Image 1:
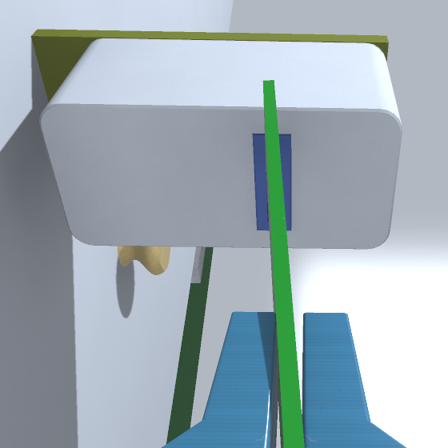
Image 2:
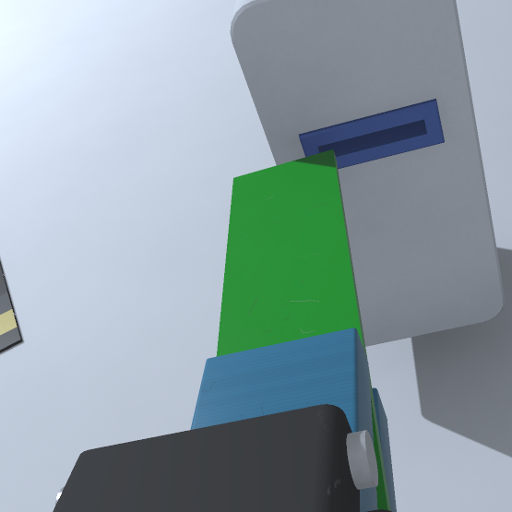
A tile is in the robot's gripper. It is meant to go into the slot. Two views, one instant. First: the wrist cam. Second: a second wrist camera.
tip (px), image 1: (269, 122)
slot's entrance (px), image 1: (272, 186)
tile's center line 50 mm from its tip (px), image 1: (278, 263)
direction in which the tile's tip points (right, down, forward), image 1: [-0.08, -0.71, 0.70]
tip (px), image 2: (284, 168)
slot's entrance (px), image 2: (372, 140)
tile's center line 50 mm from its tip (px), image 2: (288, 307)
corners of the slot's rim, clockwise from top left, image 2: (317, 146), (424, 119), (427, 133), (321, 160)
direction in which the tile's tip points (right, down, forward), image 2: [-0.05, -0.59, 0.81]
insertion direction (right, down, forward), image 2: [-0.01, -0.66, 0.75]
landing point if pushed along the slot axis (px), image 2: (285, 163)
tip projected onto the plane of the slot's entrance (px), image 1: (270, 118)

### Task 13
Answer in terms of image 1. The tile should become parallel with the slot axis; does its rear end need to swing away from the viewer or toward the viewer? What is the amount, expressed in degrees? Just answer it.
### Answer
toward, 3°

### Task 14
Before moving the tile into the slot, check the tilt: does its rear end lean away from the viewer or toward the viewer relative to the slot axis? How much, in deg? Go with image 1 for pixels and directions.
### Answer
away, 3°

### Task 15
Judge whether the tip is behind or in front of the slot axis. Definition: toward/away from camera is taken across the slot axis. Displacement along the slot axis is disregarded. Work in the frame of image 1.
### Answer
in front

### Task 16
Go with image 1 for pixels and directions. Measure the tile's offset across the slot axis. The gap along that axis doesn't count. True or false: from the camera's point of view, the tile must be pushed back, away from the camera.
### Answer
True

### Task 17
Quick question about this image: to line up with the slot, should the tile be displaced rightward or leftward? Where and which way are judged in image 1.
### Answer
It should be displaced rightward.

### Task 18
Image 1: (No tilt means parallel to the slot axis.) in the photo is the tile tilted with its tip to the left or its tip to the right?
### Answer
left
